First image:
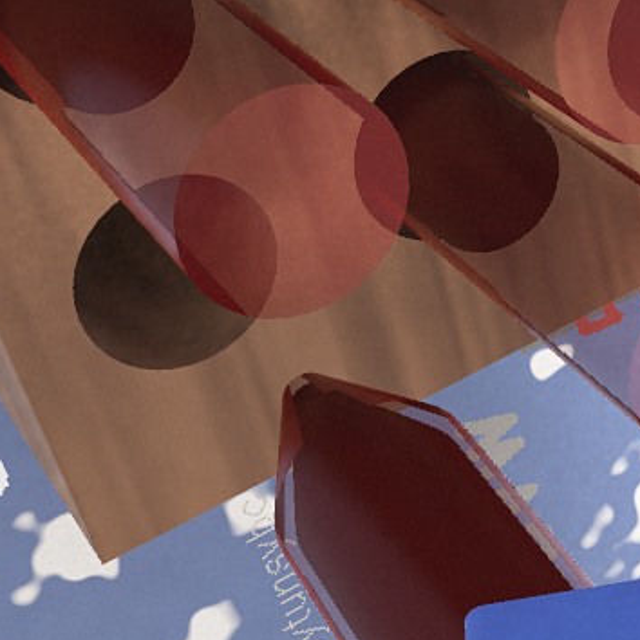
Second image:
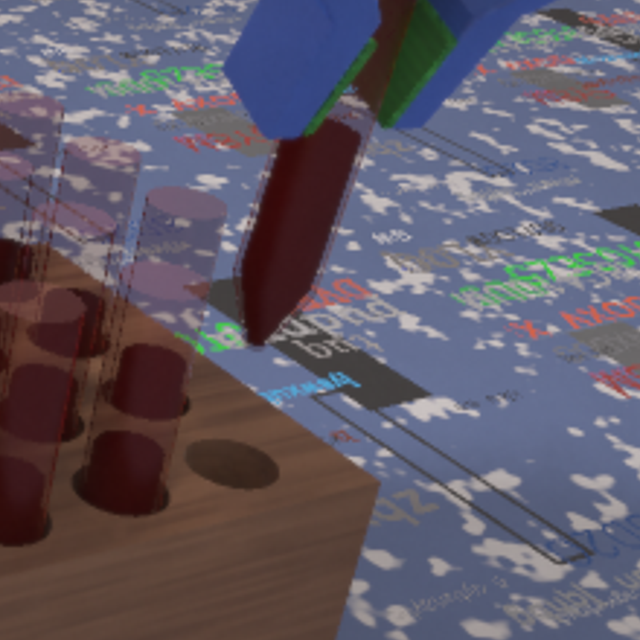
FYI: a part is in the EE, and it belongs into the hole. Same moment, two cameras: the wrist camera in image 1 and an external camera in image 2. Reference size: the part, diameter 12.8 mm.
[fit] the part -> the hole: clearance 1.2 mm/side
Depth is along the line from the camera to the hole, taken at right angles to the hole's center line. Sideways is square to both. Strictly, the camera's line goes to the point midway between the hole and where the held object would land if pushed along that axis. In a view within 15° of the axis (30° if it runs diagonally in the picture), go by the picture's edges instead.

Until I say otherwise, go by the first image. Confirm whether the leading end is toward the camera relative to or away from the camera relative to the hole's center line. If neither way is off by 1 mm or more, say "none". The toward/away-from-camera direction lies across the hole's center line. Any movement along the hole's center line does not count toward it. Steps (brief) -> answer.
The first image: leading end at [306, 394], hole at [178, 273]
The second image: leading end at [253, 346], hole at [231, 463]
Let g be the gap along the axis, d the offset away from the first image's camera, and s the offset to the right in the first image
s ≈ 1.0 mm
In the first image it looks 10.9 mm out along the axis: 0.53 g + 0.85 d - 0.01 s = 10.9
In the second image it looks 18.2 mm out along the axis: 0.87 g + 0.44 d + 0.21 s = 18.2
Solving: g = 20.7 mm, d = -0.1 mm
=> none

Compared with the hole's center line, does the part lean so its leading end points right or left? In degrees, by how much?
right, 4°

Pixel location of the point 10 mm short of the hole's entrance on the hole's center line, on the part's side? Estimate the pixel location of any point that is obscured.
[230, 334]

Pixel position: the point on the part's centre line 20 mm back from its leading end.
[438, 579]

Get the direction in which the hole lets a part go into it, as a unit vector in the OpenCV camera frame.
[-0.50, -0.41, 0.77]

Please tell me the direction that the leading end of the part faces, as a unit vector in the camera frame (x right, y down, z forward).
[-0.45, -0.46, 0.76]

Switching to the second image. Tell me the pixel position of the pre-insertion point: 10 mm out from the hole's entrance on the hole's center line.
[244, 409]

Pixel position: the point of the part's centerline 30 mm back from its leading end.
[311, 169]

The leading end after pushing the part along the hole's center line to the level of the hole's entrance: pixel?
[225, 460]

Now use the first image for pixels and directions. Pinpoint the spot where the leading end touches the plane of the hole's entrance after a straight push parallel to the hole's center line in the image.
[188, 263]
